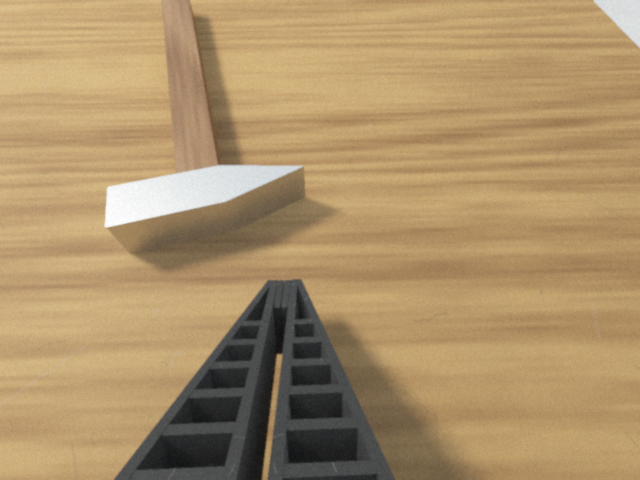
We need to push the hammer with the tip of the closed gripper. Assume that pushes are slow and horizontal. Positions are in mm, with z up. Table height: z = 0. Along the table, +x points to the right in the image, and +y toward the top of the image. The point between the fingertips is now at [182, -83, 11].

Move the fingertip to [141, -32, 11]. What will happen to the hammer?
It slides along with almost no turn.

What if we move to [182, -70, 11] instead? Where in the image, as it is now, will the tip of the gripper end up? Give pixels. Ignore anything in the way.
[287, 268]
